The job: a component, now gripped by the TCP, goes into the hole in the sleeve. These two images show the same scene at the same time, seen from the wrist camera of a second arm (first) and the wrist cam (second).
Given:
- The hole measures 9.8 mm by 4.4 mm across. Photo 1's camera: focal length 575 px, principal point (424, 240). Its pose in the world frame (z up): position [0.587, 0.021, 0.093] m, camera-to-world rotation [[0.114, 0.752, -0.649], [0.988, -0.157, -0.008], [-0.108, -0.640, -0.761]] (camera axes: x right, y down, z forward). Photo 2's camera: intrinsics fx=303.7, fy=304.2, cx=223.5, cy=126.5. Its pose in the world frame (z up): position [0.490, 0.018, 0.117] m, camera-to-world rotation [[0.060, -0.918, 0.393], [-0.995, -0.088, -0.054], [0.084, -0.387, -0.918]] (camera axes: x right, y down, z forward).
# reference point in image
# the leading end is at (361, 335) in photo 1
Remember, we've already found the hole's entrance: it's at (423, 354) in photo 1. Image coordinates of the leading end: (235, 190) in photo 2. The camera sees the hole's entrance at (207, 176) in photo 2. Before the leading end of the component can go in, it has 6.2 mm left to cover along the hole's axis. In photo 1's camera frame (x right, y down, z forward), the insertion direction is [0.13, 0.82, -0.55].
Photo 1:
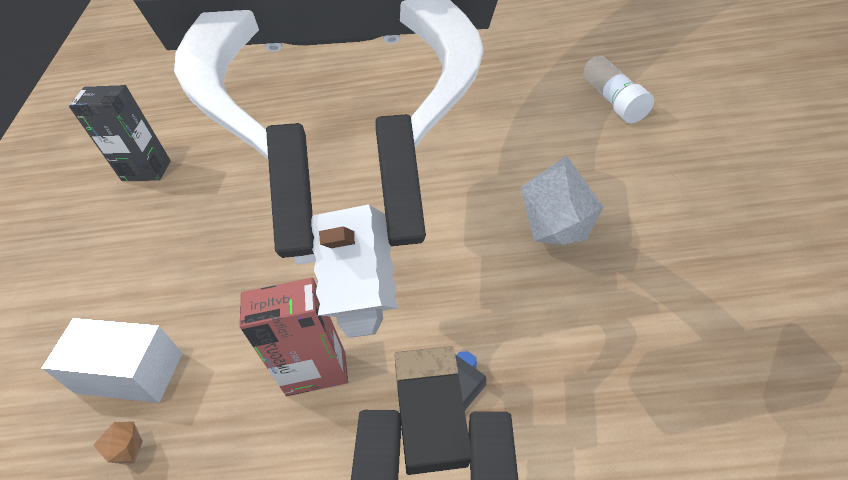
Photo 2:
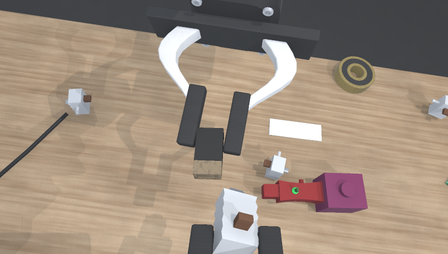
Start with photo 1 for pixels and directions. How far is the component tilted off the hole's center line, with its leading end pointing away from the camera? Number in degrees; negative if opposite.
22
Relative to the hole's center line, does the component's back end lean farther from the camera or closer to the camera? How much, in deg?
Closer, 22 degrees
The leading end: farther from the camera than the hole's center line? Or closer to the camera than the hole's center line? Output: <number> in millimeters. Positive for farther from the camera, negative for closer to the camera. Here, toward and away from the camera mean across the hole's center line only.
-0.2
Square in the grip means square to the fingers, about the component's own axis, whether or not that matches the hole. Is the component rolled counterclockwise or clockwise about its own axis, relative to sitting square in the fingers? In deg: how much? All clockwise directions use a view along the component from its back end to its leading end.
Clockwise, 20 degrees
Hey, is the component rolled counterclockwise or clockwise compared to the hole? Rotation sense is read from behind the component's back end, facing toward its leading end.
Clockwise
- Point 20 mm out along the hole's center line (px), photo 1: (413, 277)
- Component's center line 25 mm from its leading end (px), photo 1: (351, 228)
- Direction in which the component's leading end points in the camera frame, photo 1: [0.12, 0.97, -0.20]
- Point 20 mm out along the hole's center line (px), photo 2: (203, 221)
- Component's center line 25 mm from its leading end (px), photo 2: (235, 241)
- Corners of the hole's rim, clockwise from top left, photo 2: (196, 174), (217, 175), (218, 178), (197, 178)
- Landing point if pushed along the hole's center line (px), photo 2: (236, 177)
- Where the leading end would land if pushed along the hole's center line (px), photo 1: (363, 361)
